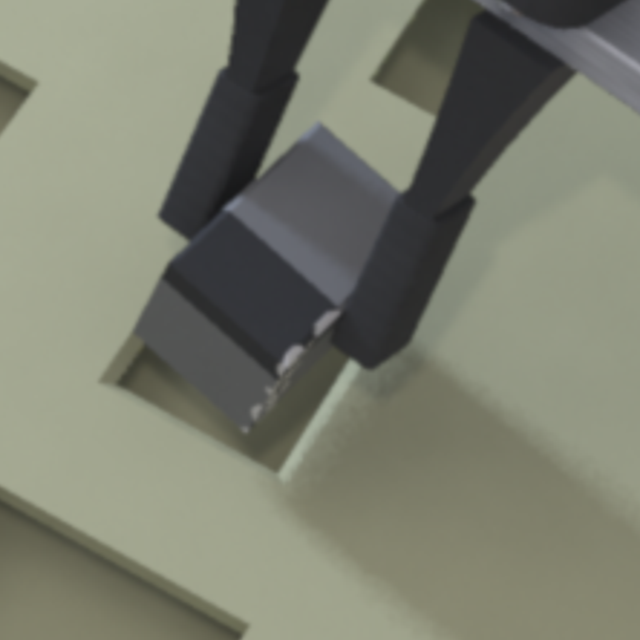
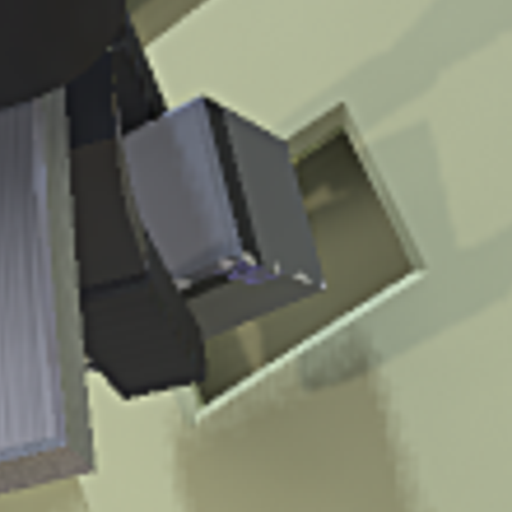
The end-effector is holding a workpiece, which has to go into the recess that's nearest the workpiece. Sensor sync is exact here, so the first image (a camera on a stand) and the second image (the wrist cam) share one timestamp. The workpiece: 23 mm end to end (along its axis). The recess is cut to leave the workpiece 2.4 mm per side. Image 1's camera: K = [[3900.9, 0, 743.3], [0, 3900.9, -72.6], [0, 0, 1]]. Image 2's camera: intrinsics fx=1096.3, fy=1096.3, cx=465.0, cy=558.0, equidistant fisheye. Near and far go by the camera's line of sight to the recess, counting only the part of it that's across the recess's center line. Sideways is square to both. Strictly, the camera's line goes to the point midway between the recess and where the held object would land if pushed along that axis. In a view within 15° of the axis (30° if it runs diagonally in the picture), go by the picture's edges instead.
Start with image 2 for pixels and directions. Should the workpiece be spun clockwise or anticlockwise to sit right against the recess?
anticlockwise
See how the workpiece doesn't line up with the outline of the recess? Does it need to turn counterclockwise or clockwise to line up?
counterclockwise
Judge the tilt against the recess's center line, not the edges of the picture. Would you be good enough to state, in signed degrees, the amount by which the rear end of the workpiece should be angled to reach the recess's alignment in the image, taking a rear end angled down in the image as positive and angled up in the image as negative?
-3°
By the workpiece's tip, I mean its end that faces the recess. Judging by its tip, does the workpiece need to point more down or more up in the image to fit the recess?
down
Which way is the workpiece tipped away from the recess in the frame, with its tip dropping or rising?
rising
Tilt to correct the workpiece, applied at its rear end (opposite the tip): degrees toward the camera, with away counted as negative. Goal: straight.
-5°
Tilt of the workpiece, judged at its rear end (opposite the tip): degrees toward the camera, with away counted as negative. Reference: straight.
5°
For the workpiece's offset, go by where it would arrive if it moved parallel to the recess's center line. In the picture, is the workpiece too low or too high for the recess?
It's too low in the picture.
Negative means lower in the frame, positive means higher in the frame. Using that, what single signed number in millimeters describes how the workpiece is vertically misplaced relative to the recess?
-3.1 mm
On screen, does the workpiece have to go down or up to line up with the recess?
Up
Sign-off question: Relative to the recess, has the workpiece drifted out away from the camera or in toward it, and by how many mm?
Out away from the camera, 2.1 mm
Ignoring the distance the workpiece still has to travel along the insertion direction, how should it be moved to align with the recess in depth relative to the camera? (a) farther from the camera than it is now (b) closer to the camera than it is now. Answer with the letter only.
b
